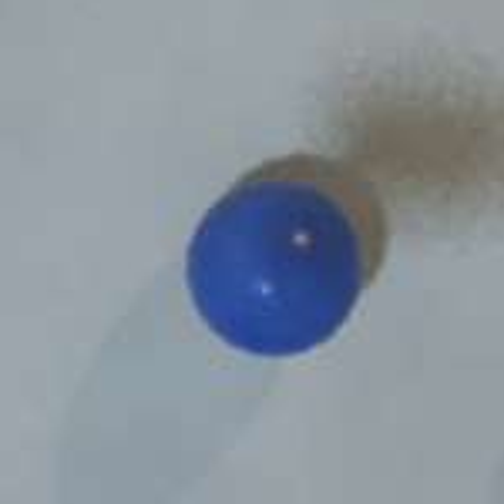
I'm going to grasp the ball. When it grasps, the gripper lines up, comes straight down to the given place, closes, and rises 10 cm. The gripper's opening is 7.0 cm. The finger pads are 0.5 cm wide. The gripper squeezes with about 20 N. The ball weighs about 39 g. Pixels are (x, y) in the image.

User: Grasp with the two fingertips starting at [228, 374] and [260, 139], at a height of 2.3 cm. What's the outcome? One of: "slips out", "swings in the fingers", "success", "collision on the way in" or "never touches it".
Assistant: success
